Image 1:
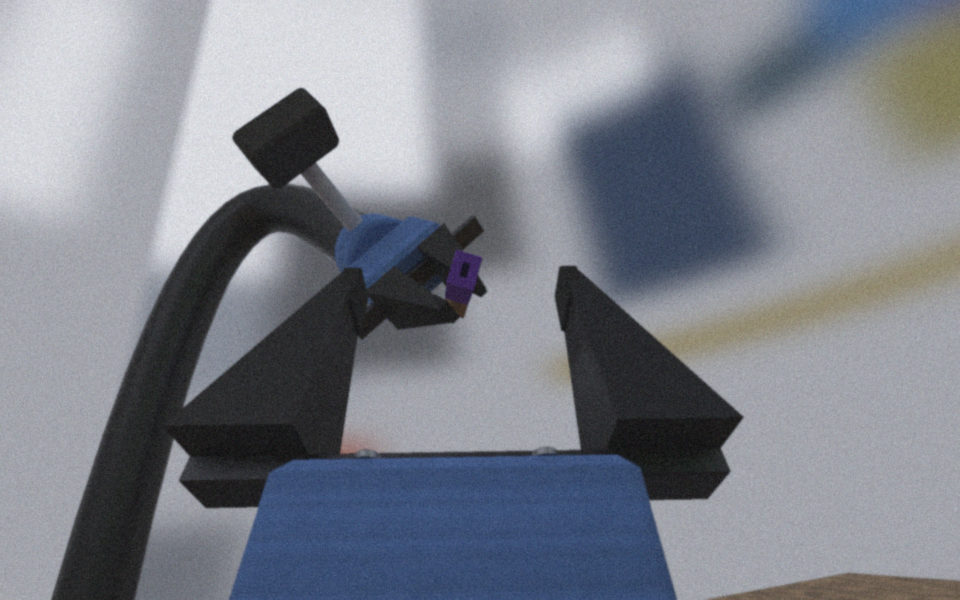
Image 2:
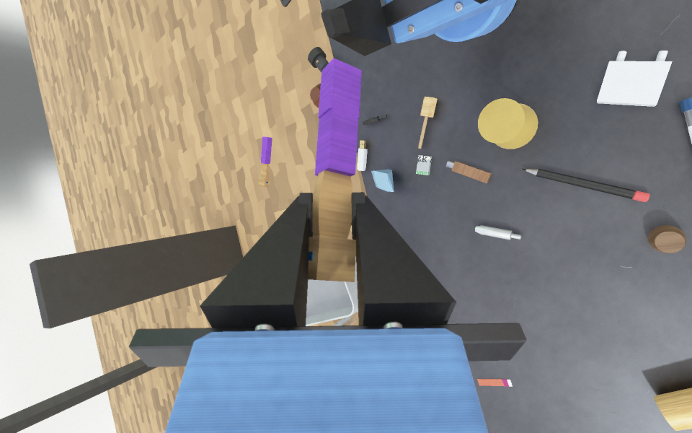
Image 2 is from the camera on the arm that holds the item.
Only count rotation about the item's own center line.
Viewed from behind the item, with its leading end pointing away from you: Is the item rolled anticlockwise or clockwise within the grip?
Clockwise

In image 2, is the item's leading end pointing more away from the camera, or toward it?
Away

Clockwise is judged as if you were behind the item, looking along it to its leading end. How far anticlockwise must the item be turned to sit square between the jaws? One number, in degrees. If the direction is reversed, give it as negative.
30

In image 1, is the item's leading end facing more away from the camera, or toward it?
Toward

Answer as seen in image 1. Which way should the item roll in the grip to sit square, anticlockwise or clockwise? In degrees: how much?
Clockwise, 30°
